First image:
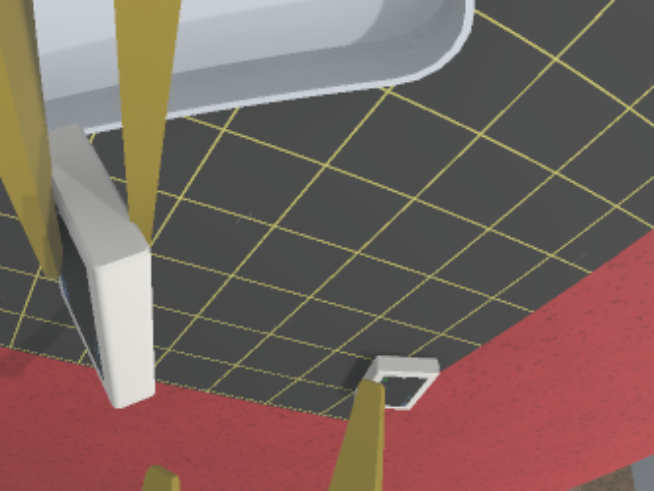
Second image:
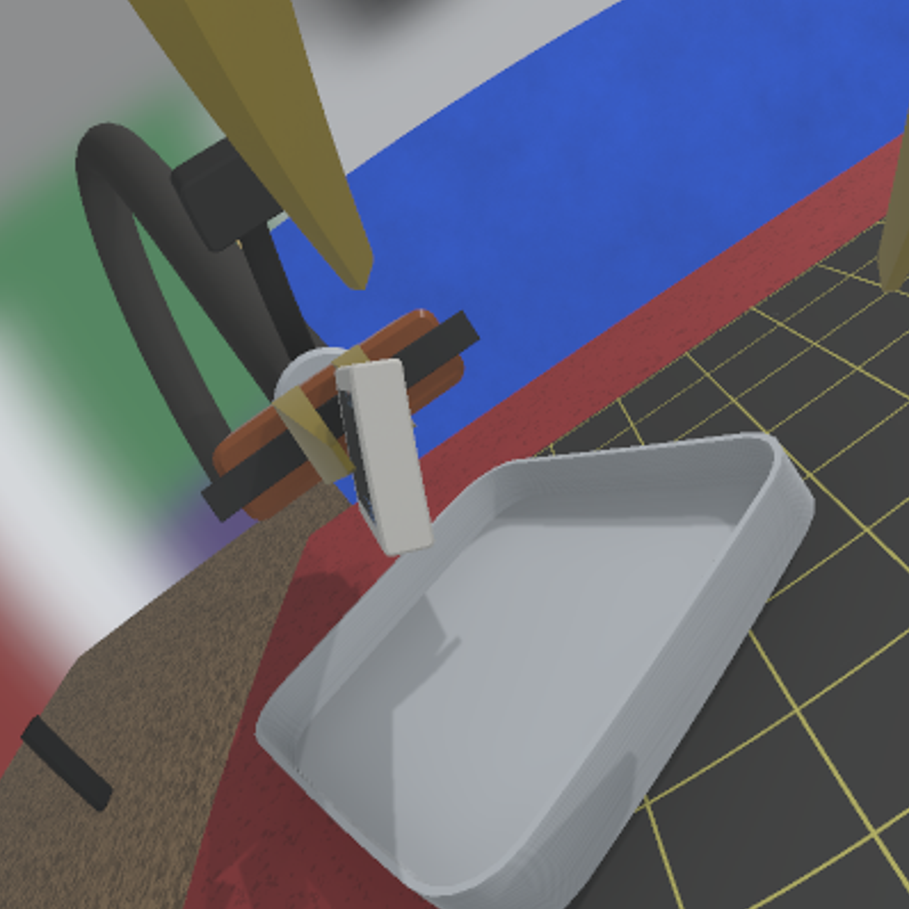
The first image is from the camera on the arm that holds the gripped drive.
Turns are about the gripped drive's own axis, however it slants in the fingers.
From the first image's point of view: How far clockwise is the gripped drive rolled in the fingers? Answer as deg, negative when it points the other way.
-25
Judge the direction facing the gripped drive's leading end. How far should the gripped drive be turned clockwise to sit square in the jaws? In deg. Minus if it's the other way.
-25
